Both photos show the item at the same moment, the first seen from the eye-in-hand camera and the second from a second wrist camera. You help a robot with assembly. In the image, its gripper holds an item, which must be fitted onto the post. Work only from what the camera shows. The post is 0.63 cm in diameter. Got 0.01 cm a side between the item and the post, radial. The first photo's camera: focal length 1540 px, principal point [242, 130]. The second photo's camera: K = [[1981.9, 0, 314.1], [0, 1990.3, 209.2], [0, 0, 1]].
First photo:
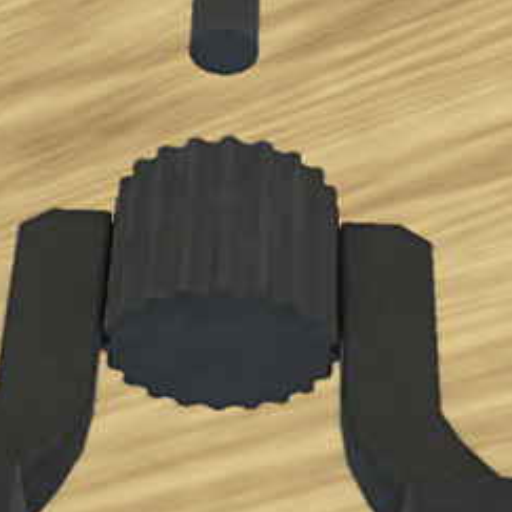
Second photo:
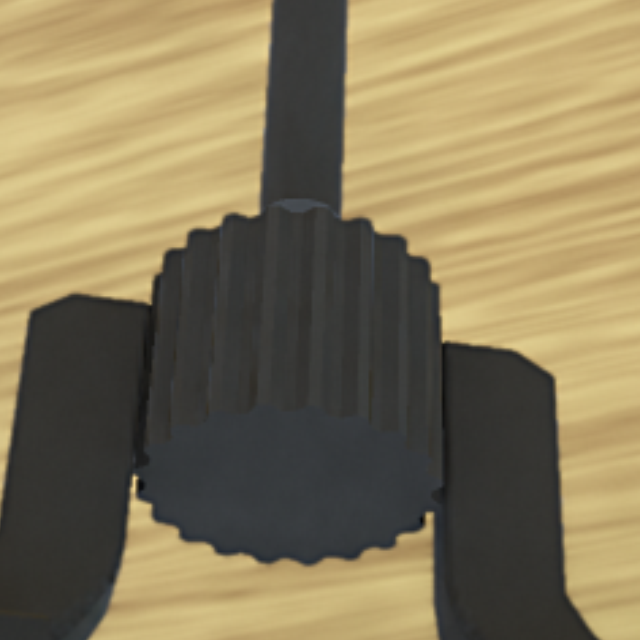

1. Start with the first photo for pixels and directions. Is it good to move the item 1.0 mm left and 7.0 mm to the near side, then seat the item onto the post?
Yes. It's already straight, so go ahead.
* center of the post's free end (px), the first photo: [223, 52]
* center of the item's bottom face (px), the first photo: [227, 204]
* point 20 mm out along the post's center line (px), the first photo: [213, 236]
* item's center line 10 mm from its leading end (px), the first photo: [222, 300]
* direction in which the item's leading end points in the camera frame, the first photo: [0.03, -0.78, 0.62]
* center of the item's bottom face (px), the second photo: [296, 296]
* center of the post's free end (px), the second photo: [299, 224]
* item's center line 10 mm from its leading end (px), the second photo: [290, 421]
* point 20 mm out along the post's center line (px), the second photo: [288, 456]
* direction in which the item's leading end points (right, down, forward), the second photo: [0.03, -0.78, 0.63]
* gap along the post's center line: 11.7 mm
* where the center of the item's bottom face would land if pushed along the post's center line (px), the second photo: [302, 163]
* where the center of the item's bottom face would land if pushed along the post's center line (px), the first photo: [232, 102]
